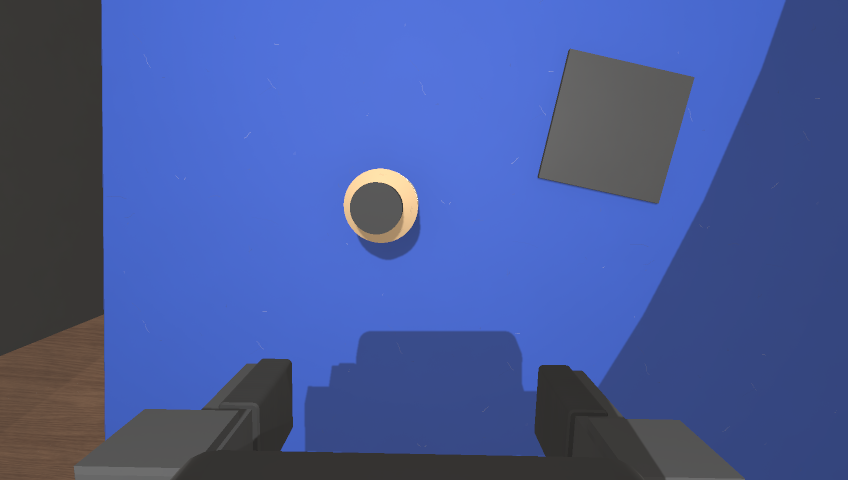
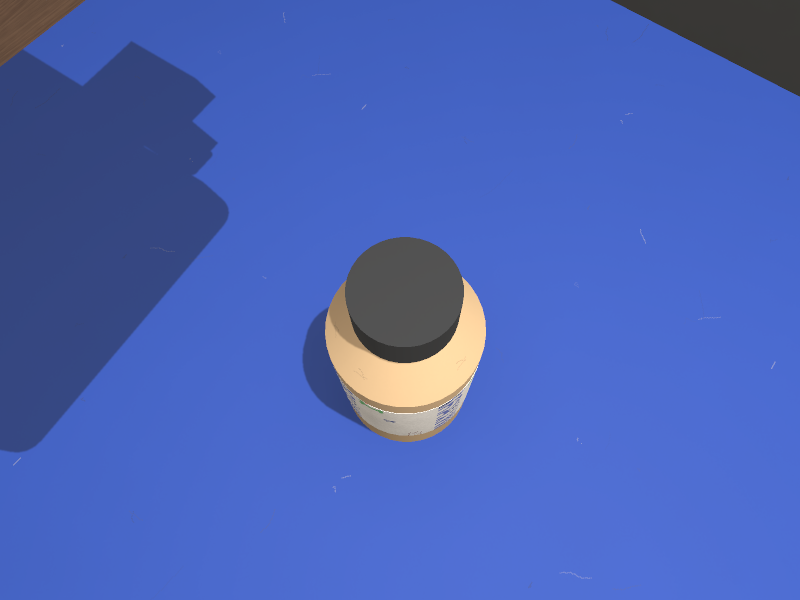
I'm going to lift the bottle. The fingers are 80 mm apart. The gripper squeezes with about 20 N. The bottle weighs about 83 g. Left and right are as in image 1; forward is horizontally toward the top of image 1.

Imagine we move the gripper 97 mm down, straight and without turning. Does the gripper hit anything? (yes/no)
no

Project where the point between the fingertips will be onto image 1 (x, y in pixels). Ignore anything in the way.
(417, 309)

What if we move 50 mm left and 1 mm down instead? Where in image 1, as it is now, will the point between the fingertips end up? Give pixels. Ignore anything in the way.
(262, 396)

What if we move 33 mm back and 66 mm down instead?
(416, 392)

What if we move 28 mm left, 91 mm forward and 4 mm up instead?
(315, 109)

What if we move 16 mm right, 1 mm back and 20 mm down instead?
(458, 373)

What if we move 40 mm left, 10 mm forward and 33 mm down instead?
(317, 332)

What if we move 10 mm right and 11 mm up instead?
(448, 416)

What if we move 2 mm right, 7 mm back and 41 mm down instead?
(419, 364)
